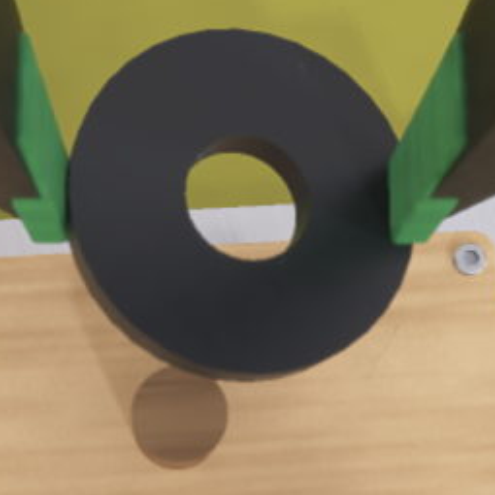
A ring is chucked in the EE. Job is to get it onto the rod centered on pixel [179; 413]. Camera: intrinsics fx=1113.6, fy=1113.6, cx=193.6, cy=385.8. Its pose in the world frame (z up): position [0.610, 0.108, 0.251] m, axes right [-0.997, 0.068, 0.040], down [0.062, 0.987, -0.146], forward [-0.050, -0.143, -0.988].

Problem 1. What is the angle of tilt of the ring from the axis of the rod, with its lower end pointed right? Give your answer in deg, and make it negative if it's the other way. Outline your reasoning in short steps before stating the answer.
Lower end at (236, 212)
10 mm back along its center line: (256, 188)
If it were straight, that would be at (242, 189)
The difference has a component of 14.3 px right
At about 7.49 px/mm, that's 14.3 / 7.49 = 1.9 mm
Its back end leans asin(1.9 / 10) = 11° that way, so its lower end points left
Answer: -11
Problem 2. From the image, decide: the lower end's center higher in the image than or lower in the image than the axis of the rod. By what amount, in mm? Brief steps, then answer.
Lower end at (236, 212), rod at (179, 413)
Gap along the axis ≈ 15.7 mm
Pushed straight on, it lands at (228, 242)
Its miss has a component of 171.7 px up in the image
Scale that way ≈ 6.38 px/mm
Offset = 171.7 / 6.38 = 26.9 mm
Answer: Higher, 26.9 mm
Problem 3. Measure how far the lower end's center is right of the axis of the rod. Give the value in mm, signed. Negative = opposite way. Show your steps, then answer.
Lower end at (236, 212), rod at (179, 413)
Gap along the axis ≈ 15.7 mm
Pushed straight on, it lands at (228, 242)
Its miss has a component of 48.8 px right
Scale that way ≈ 6.49 px/mm
Offset = 48.8 / 6.49 = 7.5 mm
Answer: 7.5
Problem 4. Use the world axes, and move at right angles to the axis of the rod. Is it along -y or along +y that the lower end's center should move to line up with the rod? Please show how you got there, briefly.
Move right ≈ -7.5 mm, along [-1.00, 0.07, 0.00]
Move down in the image ≈ 26.9 mm, along [0.07, 1.00, 0.00]
y: -7.5 × 0.07 + 26.9 × 1.0 = 26.4 mm
Answer: +y
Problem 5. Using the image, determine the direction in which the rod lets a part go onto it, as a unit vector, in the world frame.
[0.00, 0.00, -1.00]
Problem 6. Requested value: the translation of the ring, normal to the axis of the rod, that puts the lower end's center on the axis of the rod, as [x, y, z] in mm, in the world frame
[9.3, 26.3, 0.0]
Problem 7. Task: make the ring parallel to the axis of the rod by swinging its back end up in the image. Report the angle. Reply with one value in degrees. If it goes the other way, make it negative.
-1
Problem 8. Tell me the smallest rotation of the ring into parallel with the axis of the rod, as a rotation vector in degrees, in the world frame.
[-1, 11, 0]
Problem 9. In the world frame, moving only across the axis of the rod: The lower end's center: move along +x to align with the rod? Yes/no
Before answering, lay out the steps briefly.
Move right ≈ -7.5 mm, along [-1.00, 0.07, 0.00]
Move down in the image ≈ 26.9 mm, along [0.07, 1.00, 0.00]
x: -7.5 × -1.0 + 26.9 × 0.07 = 9.4 mm
Answer: Yes
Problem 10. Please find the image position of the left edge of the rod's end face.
(131, 413)
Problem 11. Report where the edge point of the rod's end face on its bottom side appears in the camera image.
(179, 462)
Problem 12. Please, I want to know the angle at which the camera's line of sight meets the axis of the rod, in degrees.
7°
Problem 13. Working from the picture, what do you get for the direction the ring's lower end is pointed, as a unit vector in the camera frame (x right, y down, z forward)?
[-0.23, 0.17, 0.96]
